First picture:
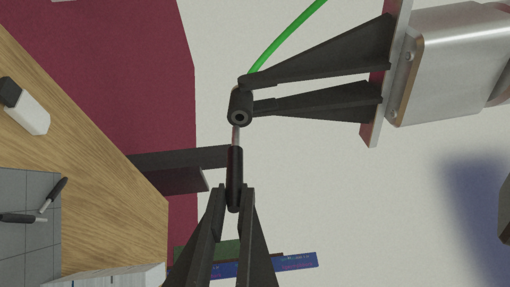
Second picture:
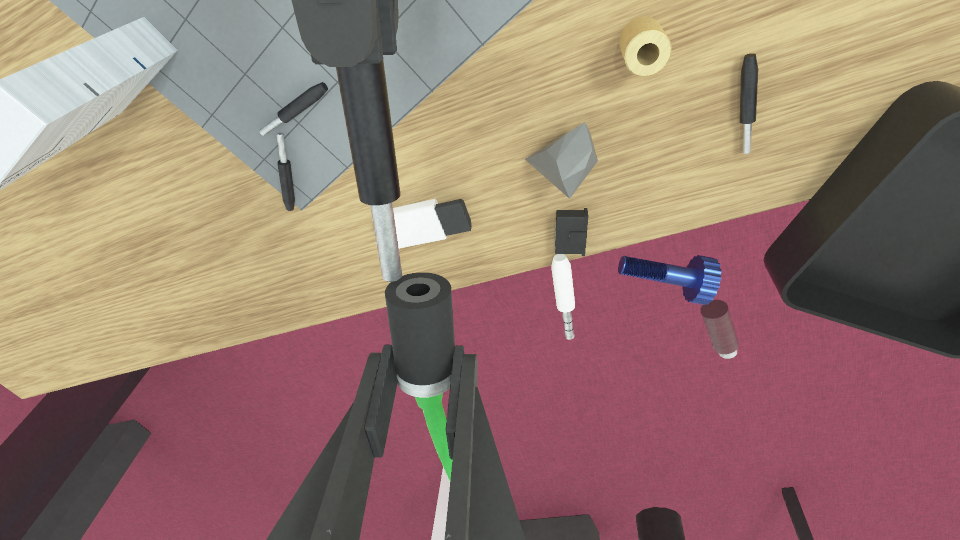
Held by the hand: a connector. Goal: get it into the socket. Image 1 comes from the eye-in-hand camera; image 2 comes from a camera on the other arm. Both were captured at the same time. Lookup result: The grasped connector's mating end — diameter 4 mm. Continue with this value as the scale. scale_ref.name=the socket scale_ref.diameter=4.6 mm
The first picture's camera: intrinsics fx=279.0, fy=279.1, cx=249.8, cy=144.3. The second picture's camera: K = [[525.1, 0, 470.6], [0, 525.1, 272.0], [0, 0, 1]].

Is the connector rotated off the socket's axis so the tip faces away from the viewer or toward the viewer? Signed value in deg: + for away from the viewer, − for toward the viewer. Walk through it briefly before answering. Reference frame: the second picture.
Tip at x=392, y=278
30 mm back along its center line: x=369, y=130
If it were straight, that would be at x=372, y=127
The difference has a component of 2.6 px toward the viewer
At about 1.69 px/mm, that's 2.6 / 1.69 = 1.5 mm
Its tail end leans asin(1.5 / 30) = 3° that way, so its tip points away from the viewer
=> 3
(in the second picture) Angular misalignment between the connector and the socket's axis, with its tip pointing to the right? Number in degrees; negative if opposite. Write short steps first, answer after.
Tip at x=392, y=278
30 mm back along its center line: x=369, y=130
If it were straight, that would be at x=372, y=127
The difference has a component of 3.1 px to the left
At about 6.07 px/mm, that's 3.1 / 6.07 = 0.5 mm
Its tail end leans asin(0.5 / 30) = 1° that way, so its tip points to the right
=> 1
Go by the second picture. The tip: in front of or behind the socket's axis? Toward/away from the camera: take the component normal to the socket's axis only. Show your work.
The second picture: tip at x=392, y=278, socket at x=418, y=289
The first picture: tip at x=236, y=127, socket at x=239, y=117
Let g be the gap along the axis, d the offset away from the second picture's camera, and s the offset to the right in the second picture
s ≈ -4.7 mm
In the second picture it looks 2.8 mm out along the axis: 0.84 g + 0.55 d + 0.01 s = 2.8
In the first picture it looks -1.3 mm across the axis (right is positive): -0.9 d - 0.44 s = -1.3
Solving: g = 0.9 mm, d = 3.7 mm
=> Behind
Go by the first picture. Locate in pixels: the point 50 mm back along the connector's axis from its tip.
x=233, y=208
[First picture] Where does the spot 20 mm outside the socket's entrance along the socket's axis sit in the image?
x=236, y=143
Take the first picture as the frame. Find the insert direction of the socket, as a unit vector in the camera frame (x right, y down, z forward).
[0.03, -0.66, 0.75]
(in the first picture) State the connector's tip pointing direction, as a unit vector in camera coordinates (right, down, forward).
[-0.02, -0.66, 0.75]
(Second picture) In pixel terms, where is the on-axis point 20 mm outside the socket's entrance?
x=408, y=194
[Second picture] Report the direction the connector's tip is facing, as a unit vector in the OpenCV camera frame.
[0.04, 0.82, 0.57]
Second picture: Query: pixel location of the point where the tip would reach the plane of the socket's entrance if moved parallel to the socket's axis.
x=393, y=282
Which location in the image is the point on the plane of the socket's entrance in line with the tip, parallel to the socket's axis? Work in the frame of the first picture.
x=236, y=126
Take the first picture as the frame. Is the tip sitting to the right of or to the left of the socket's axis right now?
Left
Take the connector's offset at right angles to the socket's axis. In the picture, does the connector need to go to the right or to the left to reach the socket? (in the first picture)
It needs to go to the right.
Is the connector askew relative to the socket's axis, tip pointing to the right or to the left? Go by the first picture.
Left
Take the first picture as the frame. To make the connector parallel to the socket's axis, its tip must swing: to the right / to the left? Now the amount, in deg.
Right, 3 degrees
